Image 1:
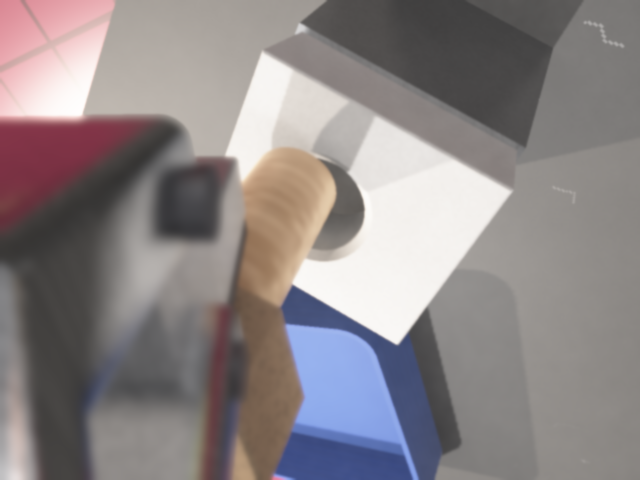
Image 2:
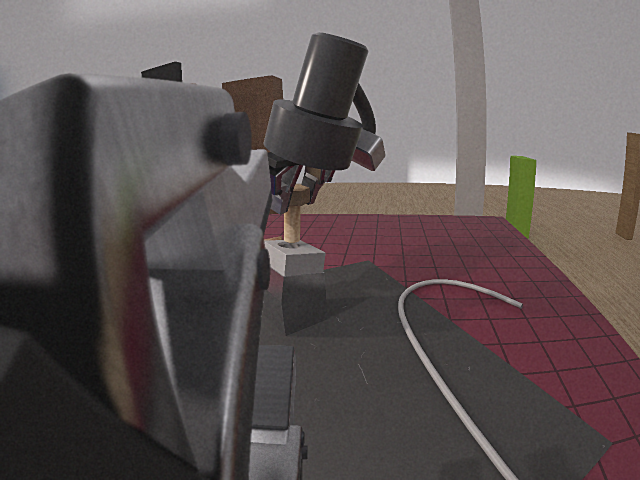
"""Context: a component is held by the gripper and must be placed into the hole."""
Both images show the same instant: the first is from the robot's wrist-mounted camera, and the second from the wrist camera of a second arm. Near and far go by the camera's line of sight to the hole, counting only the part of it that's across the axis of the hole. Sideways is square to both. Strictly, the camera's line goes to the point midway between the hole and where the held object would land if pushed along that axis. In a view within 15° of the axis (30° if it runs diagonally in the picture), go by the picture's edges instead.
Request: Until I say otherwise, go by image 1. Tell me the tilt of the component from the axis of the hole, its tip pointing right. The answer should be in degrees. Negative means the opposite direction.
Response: -6

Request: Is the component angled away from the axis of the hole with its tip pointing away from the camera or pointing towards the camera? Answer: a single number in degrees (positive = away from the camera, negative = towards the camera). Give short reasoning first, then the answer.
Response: Tip at (295, 183)
20 mm back along its center line: (252, 251)
If it were straight, that would be at (249, 233)
The difference has a component of 12.9 px away from the camera
At about 5.01 px/mm, that's 12.9 / 5.01 = 2.6 mm
Its back end leans asin(2.6 / 20) = 7° that way, so its tip points towards the camera
Answer: -7

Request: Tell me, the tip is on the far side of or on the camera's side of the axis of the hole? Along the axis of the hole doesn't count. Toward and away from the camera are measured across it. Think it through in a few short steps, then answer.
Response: Image 1: tip at (295, 183), hole at (312, 209)
Image 2: tip at (292, 240), hole at (289, 245)
Let g be the gap along the axis, d the offset away from image 1's camera, and s the offset to the right in image 1
s ≈ -5.6 mm
In image 1 it looks -1.8 mm out along the axis: 0.54 g + 0.84 d + 0.04 s = -1.8
In image 2 it looks 5.0 mm out along the axis: 0.97 g - 0.08 d - 0.23 s = 5.0
Solving: g = 3.5 mm, d = -4.1 mm
Answer: camera's side
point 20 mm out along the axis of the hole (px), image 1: (272, 261)
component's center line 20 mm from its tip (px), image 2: (292, 220)
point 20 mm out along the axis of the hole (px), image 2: (291, 224)
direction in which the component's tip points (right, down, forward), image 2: [-0.04, 0.93, 0.36]
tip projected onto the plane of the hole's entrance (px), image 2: (291, 243)
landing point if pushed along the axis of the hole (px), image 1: (302, 176)

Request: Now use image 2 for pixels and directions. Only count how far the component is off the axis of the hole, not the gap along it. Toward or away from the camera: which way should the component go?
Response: Toward the camera

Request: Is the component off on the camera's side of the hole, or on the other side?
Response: the other side
